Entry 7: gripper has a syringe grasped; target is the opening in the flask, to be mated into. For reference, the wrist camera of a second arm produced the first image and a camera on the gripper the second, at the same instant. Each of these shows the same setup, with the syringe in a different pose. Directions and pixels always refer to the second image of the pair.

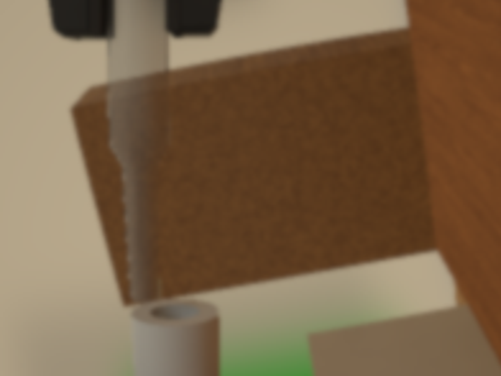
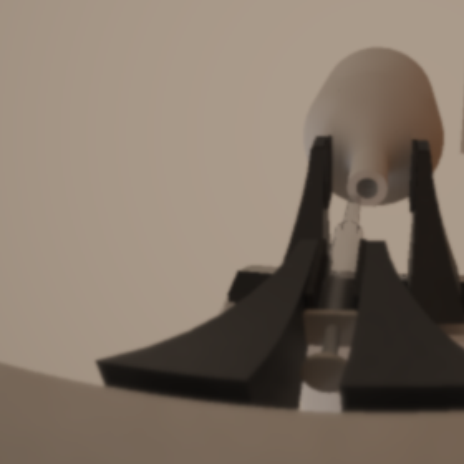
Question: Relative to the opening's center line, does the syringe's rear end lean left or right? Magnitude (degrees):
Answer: 0°
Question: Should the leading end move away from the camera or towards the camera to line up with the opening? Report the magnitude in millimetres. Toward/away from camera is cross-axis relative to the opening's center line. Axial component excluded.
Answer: Towards, 3.8 mm
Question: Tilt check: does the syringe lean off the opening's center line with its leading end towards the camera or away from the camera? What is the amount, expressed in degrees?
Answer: 0°

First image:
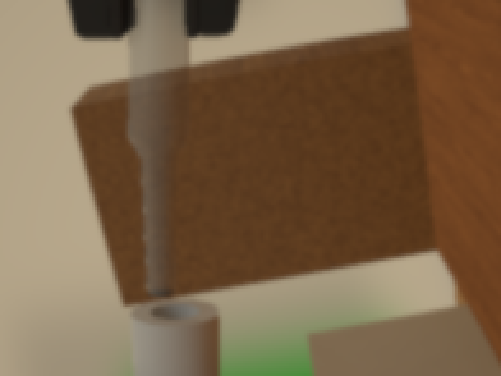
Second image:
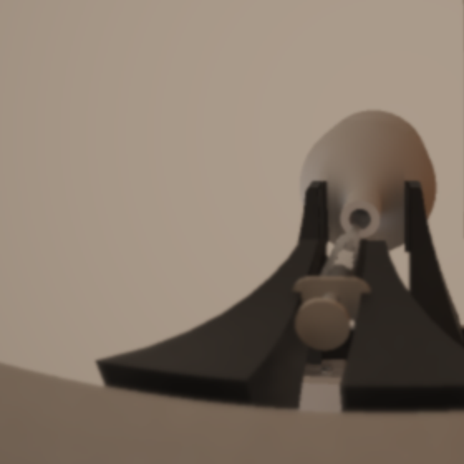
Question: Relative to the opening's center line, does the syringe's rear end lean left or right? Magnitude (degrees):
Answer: Left, 1°
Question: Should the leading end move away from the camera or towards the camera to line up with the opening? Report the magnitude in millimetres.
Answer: Towards, 3.3 mm
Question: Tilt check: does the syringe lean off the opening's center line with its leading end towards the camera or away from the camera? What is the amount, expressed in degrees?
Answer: Away, 4°

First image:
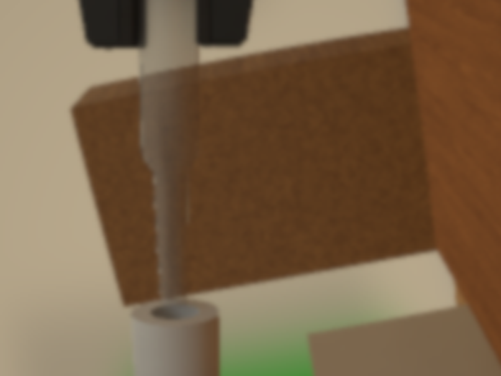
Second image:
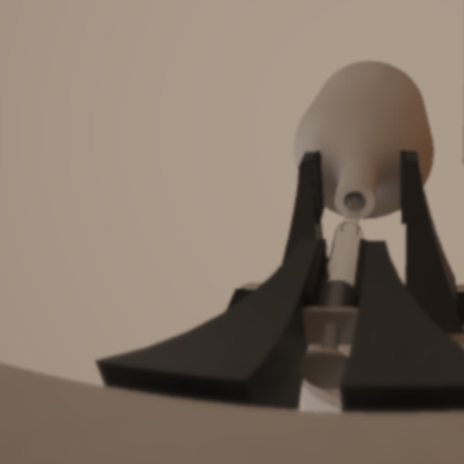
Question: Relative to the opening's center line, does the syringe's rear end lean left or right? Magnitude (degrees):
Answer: 0°
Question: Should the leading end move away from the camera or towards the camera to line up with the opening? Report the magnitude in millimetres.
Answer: 0.0 mm
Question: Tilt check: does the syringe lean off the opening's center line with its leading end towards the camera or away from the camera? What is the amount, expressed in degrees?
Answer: 0°

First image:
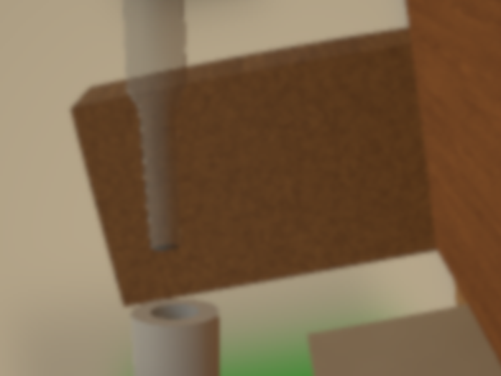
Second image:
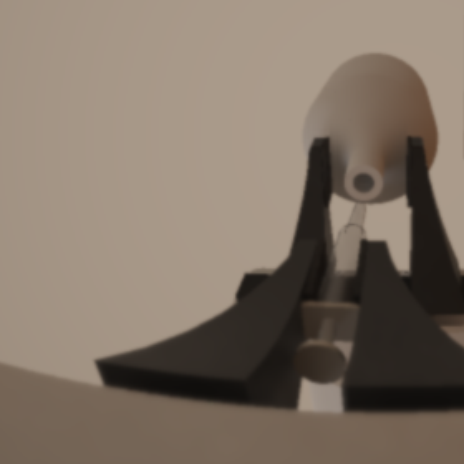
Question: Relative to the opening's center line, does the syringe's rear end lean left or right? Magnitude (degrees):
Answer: Left, 2°
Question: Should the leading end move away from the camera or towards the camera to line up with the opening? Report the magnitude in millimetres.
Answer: Towards, 4.5 mm
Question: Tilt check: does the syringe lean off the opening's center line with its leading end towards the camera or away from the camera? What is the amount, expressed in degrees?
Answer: Away, 2°
